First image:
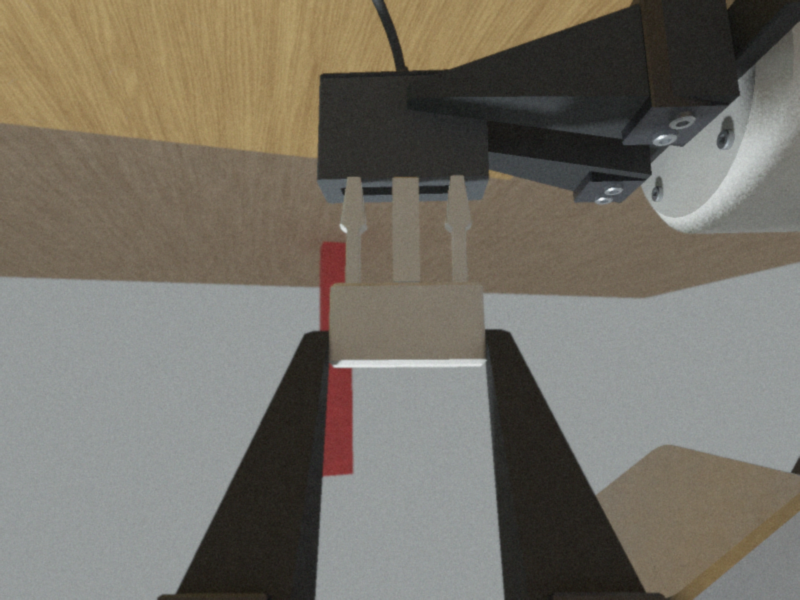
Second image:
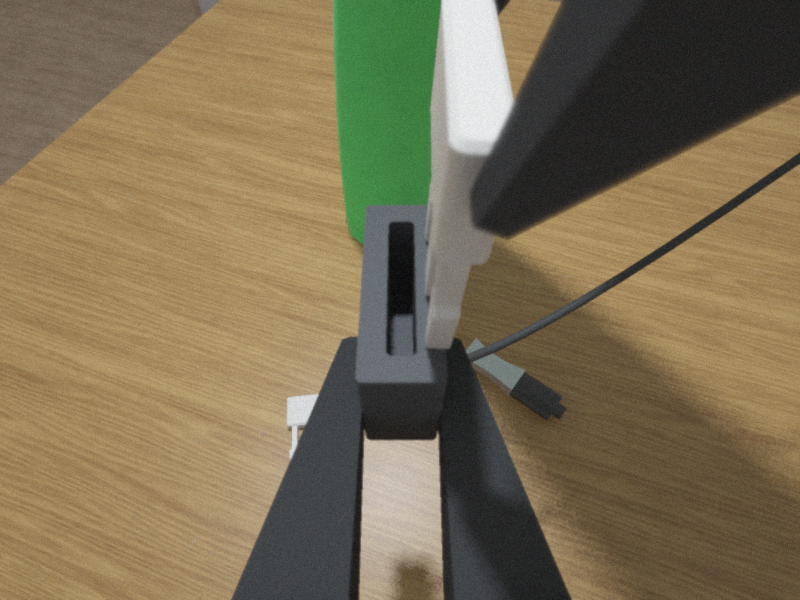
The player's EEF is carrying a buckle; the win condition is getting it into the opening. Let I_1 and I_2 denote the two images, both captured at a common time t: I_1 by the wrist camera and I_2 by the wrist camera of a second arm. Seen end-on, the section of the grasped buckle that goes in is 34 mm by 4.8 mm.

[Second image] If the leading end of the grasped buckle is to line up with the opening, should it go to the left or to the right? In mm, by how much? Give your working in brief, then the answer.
Leading end at (436, 284), opening at (401, 281)
Gap along the axis ≈ 0.3 mm
Pushed straight in, it lands at (436, 284)
Its miss has a component of 35.3 px to the right
Scale that way ≈ 4.76 px/mm
Offset = 35.3 / 4.76 = 7.4 mm
So: 7.4 mm left

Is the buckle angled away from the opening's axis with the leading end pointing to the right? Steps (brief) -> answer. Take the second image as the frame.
Leading end at (436, 284)
30 mm back along its center line: (456, 170)
If it were straight, that would be at (447, 170)
The difference has a component of 8.2 px to the right
At about 6.32 px/mm, that's 8.2 / 6.32 = 1.3 mm
Its back end leans asin(1.3 / 30) = 2° that way, so its leading end points to the left
So: No

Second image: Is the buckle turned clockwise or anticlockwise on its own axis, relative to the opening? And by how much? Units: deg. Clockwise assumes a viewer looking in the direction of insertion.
1 deg clockwise
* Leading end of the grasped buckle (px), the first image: (405, 180)
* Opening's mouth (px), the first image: (403, 190)
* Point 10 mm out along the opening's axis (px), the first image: (403, 224)
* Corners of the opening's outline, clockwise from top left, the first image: (339, 187), (467, 184), (465, 193), (343, 195)
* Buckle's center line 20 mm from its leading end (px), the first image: (406, 251)
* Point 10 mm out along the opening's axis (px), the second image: (401, 250)
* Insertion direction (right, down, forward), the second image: [0.00, 0.58, 0.81]
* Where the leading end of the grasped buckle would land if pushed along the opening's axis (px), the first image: (405, 179)
